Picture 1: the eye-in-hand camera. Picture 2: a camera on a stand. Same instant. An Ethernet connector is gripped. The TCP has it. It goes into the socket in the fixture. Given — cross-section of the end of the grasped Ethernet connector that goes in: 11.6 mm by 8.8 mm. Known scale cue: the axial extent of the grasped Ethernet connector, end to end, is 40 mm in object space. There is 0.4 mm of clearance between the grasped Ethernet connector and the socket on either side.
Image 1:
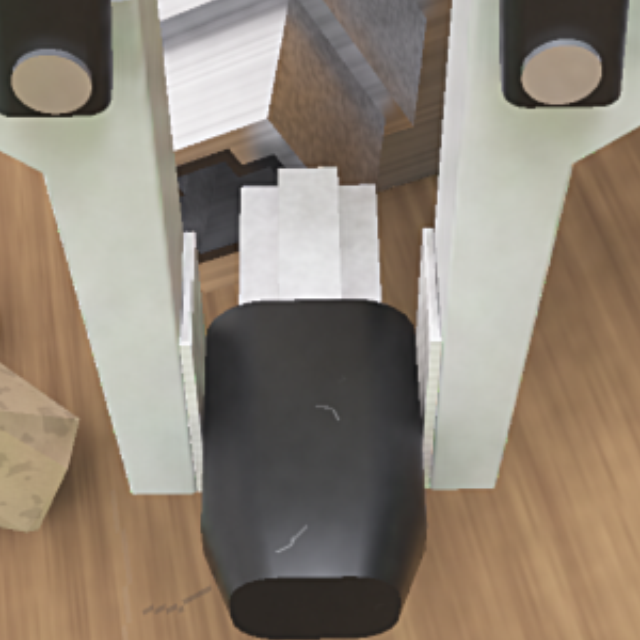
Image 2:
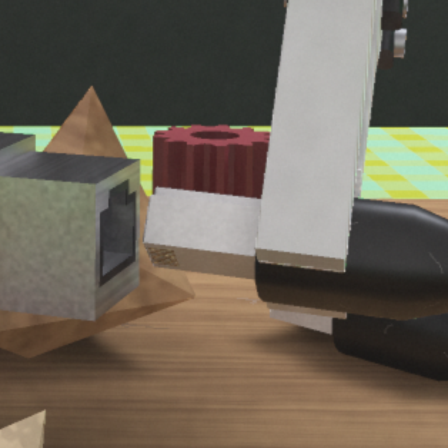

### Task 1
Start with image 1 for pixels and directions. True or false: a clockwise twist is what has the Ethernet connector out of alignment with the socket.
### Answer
True

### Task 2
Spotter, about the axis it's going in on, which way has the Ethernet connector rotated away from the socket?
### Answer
Clockwise

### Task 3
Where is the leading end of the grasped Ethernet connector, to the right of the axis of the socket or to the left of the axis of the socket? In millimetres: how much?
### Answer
6.5 mm right

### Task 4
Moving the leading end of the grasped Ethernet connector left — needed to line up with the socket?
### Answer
yes

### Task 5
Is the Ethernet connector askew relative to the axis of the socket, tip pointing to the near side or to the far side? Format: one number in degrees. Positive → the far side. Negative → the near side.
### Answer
2

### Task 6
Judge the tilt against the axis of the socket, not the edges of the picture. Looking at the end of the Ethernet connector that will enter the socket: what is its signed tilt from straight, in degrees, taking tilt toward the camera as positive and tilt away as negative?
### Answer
-2°

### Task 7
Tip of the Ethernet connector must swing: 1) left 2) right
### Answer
2

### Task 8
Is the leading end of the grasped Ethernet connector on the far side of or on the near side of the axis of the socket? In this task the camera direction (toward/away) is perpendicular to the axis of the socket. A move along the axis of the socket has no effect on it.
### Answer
near side

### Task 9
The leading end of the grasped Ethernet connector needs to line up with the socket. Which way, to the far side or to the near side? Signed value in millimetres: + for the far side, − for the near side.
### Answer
4.4

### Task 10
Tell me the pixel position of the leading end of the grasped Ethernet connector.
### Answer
(308, 209)

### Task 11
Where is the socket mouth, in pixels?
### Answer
(233, 211)

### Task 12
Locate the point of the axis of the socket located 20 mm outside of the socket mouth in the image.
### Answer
(198, 390)

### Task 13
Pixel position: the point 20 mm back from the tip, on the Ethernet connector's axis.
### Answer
(311, 394)

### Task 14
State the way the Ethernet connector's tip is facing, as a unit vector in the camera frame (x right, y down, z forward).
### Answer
[-0.01, -0.83, 0.56]

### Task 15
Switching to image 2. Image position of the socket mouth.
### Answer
(118, 237)

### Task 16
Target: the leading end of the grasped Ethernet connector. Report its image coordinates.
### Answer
(151, 231)

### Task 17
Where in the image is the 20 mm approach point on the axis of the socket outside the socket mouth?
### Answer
(269, 251)

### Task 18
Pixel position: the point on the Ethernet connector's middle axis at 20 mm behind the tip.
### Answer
(300, 249)

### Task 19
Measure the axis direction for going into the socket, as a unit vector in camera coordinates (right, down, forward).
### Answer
[-0.92, -0.06, 0.38]

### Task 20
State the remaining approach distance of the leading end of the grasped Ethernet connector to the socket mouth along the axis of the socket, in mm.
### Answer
2.0 mm

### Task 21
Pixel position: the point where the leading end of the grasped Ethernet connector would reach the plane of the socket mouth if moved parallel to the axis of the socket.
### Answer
(136, 229)

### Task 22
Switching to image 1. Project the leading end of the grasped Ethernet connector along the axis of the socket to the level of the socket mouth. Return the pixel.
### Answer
(311, 192)

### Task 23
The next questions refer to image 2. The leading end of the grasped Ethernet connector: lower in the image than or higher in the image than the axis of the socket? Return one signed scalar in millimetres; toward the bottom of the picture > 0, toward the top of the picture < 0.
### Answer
-1.2

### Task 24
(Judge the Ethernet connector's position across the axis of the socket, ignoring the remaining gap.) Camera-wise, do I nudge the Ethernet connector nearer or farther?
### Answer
nearer

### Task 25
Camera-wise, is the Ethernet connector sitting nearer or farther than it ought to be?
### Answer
farther
